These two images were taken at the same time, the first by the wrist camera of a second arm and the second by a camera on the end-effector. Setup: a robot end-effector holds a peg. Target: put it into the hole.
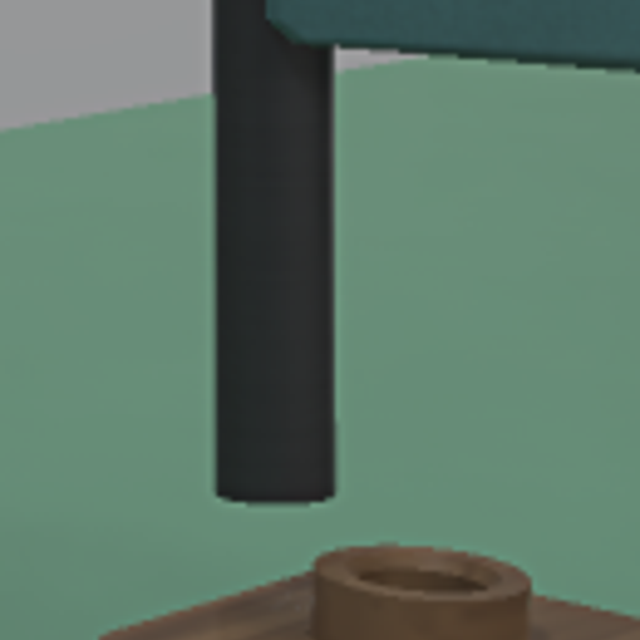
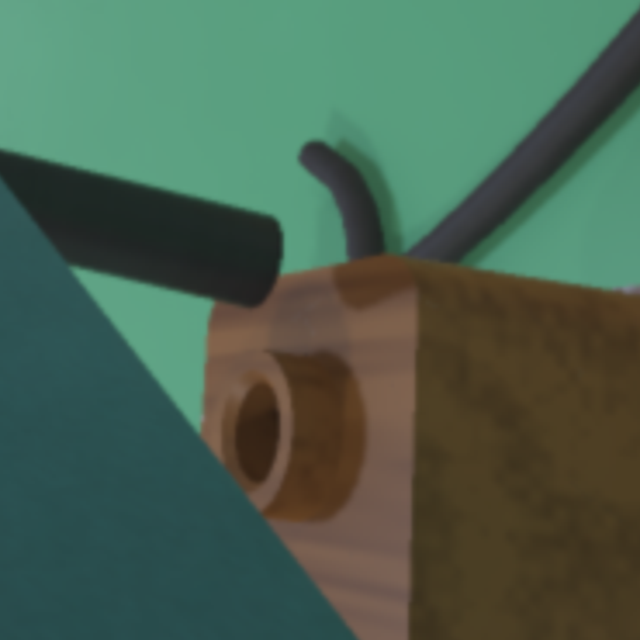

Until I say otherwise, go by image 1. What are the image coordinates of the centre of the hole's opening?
(422, 572)
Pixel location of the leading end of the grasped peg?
(275, 493)
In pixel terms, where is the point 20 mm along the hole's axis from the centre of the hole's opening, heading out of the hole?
(438, 310)
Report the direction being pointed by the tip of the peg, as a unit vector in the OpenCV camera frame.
[0.00, 1.00, -0.03]
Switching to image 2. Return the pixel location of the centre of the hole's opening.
(249, 431)
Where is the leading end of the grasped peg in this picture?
(258, 261)
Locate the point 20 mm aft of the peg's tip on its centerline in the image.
(70, 216)
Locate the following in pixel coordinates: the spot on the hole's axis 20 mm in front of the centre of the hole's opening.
(60, 404)
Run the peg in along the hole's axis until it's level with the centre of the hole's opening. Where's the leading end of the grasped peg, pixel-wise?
(279, 264)
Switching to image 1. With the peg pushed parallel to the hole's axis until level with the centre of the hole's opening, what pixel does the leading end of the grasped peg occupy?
(273, 522)
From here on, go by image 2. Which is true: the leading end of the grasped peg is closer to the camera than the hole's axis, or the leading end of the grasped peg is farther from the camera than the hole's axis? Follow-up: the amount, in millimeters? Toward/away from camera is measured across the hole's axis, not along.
closer, 2.4 mm
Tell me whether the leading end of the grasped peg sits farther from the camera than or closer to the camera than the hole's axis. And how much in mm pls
closer, 2.4 mm
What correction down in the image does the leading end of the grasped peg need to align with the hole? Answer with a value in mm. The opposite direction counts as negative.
+16.9
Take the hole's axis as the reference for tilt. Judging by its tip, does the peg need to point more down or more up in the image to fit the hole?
up
